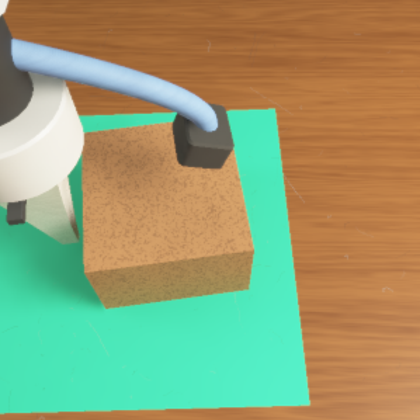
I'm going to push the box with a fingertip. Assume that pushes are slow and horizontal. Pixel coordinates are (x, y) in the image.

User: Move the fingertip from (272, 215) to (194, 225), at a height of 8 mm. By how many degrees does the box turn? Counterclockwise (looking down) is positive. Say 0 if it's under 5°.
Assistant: 0
